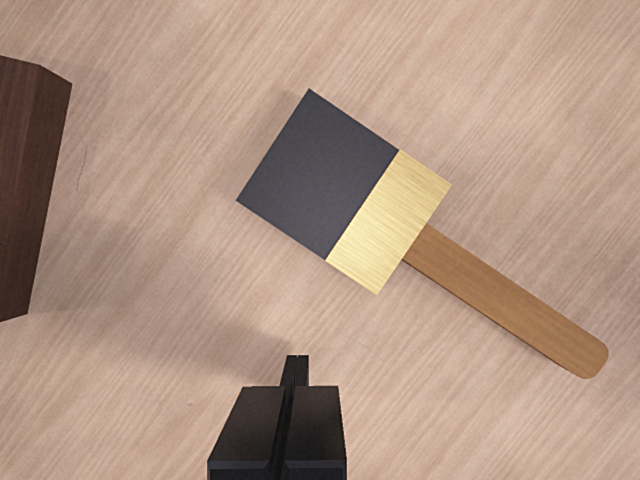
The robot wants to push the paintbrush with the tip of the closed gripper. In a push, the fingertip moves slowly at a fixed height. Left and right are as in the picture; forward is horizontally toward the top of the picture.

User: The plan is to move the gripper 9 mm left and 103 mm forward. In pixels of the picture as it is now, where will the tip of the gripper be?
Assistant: [275, 145]

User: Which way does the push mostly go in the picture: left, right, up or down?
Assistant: up

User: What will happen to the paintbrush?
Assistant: It slides, and turns clockwise by about 20° (seen from above).

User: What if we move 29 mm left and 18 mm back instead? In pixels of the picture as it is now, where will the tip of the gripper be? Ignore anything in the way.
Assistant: [233, 419]

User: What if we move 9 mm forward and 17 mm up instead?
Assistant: [295, 378]

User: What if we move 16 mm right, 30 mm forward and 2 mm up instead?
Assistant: [334, 314]

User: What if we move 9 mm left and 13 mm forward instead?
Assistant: [277, 351]

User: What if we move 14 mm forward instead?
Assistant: [298, 349]
